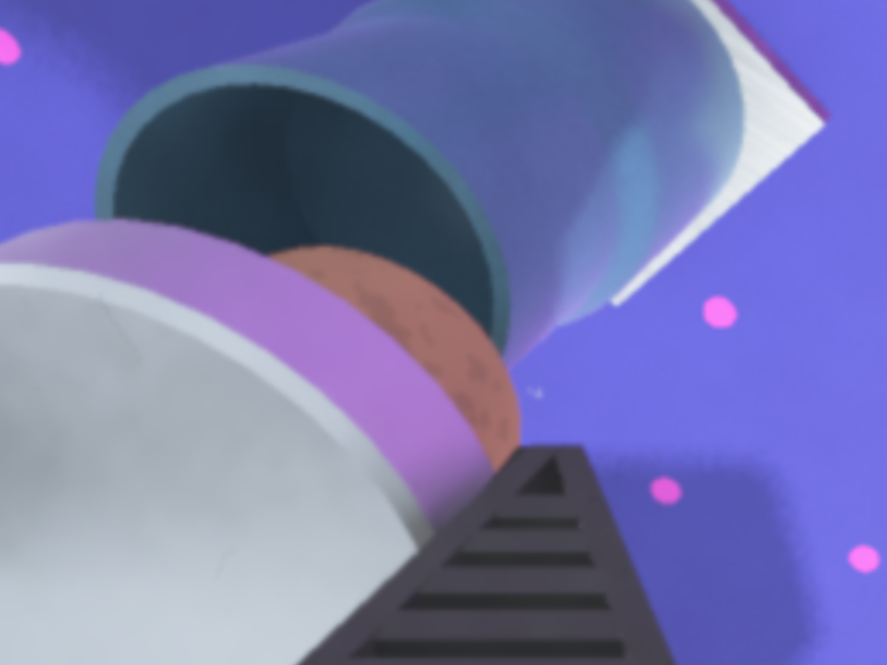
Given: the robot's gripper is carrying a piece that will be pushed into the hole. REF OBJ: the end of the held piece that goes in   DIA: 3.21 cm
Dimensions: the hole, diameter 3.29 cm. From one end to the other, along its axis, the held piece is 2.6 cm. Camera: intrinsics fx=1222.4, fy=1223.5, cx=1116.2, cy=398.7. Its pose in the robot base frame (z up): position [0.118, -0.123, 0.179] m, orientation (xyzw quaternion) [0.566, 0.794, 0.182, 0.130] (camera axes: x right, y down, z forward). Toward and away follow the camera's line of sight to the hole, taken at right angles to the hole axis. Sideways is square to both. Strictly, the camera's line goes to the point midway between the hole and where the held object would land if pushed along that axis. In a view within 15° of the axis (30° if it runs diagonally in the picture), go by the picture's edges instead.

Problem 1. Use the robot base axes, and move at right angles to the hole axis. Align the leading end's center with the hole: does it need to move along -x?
Yes
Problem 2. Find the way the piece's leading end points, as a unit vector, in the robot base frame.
[-0.09, 0.08, -0.99]
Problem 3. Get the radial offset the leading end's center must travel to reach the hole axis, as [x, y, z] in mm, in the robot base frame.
[-7.2, -8.8, 0.0]
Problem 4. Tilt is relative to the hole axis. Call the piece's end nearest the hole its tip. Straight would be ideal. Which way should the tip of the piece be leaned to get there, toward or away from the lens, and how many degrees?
Away from the lens, 7°
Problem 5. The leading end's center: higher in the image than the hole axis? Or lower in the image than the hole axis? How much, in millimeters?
Lower, 11 mm
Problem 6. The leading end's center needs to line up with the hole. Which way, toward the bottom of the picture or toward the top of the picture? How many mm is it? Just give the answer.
Up, 11 mm
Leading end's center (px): (373, 388)
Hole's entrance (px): (306, 268)
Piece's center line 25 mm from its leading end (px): (155, 553)
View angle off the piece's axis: 46°
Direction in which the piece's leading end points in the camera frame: [0.10, -0.48, 0.87]
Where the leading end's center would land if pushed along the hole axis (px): (401, 366)
